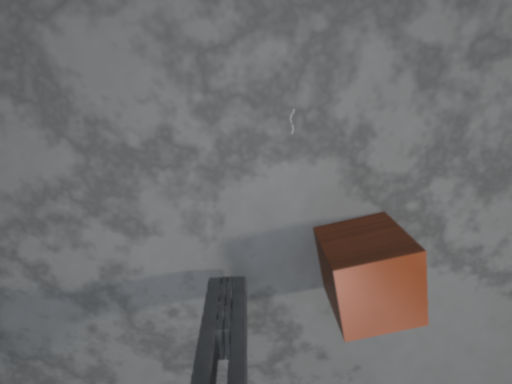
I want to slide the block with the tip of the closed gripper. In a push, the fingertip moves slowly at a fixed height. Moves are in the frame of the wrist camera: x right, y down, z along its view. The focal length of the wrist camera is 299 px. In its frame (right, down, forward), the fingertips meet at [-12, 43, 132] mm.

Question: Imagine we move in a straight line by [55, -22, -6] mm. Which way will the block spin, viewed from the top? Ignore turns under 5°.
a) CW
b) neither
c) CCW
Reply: a
